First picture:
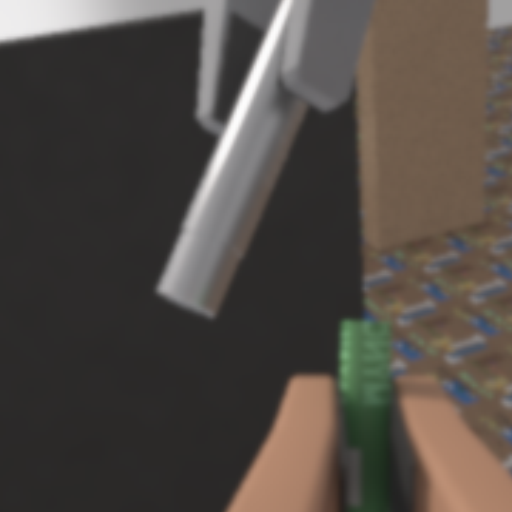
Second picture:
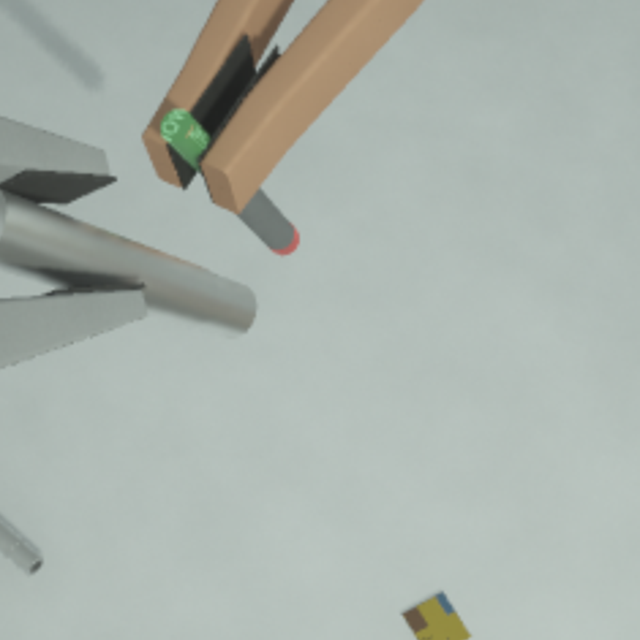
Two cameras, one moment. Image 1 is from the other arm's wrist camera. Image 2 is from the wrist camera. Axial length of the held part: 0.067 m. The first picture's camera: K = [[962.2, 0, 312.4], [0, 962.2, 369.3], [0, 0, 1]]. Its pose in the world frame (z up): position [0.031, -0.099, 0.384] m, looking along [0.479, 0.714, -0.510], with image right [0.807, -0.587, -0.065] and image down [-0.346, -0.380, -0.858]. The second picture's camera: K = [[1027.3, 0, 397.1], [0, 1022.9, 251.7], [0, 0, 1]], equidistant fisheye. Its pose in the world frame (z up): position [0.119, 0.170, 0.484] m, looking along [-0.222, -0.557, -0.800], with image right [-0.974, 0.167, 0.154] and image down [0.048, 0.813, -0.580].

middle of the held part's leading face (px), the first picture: (185, 305)
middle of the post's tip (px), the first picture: (367, 321)
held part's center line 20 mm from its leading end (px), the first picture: (225, 212)
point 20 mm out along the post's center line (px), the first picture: (368, 197)
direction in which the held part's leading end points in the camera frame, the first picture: [-0.39, 0.92, -0.06]
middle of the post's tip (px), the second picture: (176, 125)
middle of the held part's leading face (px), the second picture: (235, 311)
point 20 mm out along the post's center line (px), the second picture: (146, 93)
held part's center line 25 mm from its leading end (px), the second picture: (154, 284)
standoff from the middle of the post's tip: 2 mm
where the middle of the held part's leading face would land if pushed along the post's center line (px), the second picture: (238, 313)
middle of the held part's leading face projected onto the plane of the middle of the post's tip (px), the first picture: (185, 318)

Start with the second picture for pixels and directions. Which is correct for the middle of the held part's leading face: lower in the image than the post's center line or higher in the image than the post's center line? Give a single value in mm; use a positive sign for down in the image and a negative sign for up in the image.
+44

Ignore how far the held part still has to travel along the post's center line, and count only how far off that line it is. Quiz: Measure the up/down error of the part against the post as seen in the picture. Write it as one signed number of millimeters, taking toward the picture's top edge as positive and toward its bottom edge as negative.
-44 mm

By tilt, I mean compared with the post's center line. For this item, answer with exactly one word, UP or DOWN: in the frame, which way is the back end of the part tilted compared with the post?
UP

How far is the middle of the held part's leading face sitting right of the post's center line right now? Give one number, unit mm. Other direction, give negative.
+16

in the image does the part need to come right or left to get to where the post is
left

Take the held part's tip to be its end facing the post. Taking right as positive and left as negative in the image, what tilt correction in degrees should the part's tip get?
-23°

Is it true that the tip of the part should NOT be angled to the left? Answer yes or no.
no
